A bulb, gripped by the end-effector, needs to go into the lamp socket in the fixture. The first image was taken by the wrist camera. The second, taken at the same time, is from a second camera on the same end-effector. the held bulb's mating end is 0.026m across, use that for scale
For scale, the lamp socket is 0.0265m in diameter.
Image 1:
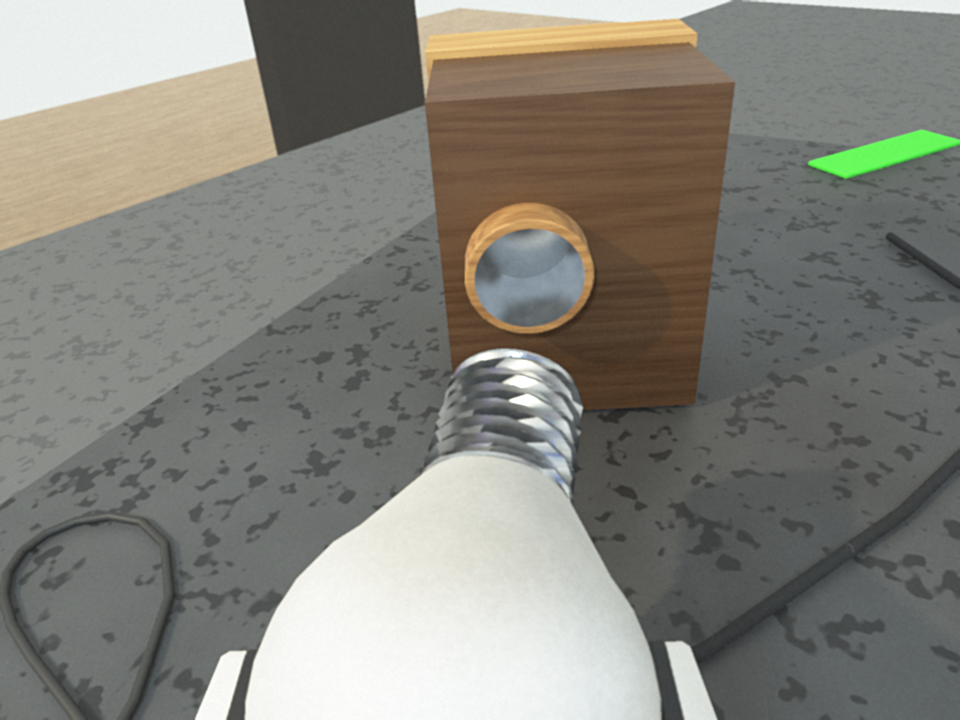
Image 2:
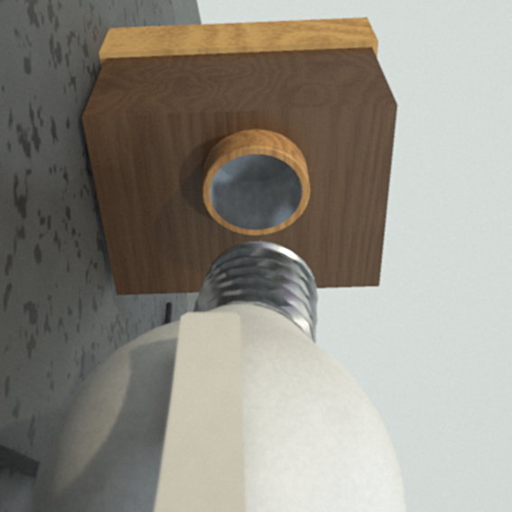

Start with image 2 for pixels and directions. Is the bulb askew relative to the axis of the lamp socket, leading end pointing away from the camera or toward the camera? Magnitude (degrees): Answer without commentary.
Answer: away, 11°
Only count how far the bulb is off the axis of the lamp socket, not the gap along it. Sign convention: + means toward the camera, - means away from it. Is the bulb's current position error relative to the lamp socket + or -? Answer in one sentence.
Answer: The error is +.
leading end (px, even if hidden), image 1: [514, 396]
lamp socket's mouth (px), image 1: [529, 279]
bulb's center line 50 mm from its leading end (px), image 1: [465, 648]
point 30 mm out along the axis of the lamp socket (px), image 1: [538, 348]
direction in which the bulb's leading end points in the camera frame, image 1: [0.17, -0.66, 0.73]
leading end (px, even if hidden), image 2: [260, 289]
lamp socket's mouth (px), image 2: [256, 193]
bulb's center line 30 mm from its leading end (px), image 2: [243, 376]
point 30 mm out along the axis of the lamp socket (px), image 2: [259, 261]
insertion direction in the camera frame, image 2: [0.00, -0.56, 0.83]
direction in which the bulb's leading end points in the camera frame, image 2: [0.13, -0.40, 0.91]
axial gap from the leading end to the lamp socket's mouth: 46.0 mm
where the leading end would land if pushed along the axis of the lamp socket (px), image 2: [255, 177]
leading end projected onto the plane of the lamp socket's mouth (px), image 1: [506, 281]
